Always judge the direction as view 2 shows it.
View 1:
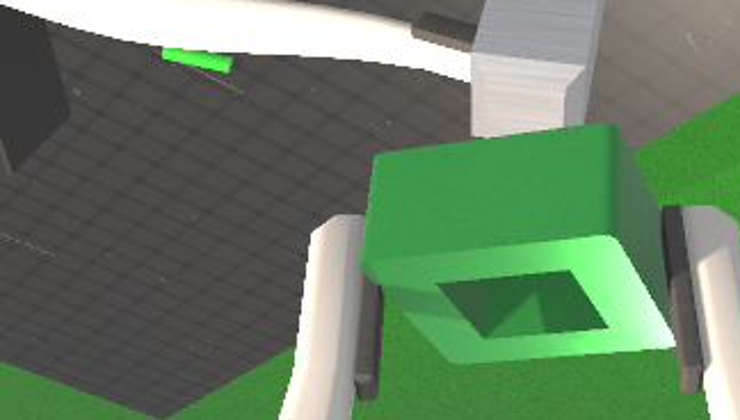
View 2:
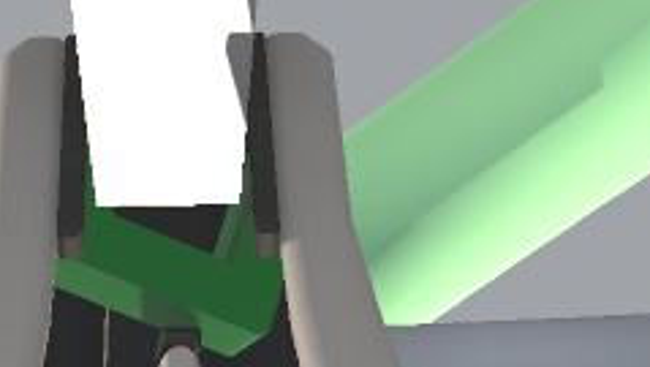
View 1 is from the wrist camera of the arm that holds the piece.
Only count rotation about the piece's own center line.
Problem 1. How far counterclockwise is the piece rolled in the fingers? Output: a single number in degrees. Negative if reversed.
-18
